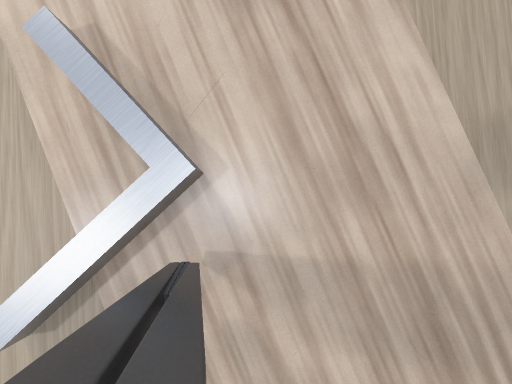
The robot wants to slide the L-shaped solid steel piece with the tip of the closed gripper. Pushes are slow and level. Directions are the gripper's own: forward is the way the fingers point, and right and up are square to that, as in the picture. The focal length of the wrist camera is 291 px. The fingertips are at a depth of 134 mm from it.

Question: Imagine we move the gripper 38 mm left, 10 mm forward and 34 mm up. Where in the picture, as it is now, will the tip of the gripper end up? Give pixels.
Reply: [106, 189]

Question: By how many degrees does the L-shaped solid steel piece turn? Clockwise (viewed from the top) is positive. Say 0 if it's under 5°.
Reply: 0

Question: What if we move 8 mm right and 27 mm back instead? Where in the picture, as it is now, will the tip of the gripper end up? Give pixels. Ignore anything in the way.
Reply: [189, 303]

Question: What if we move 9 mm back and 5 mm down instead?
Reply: [181, 288]

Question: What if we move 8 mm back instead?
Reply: [181, 277]

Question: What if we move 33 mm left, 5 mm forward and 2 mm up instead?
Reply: [119, 258]
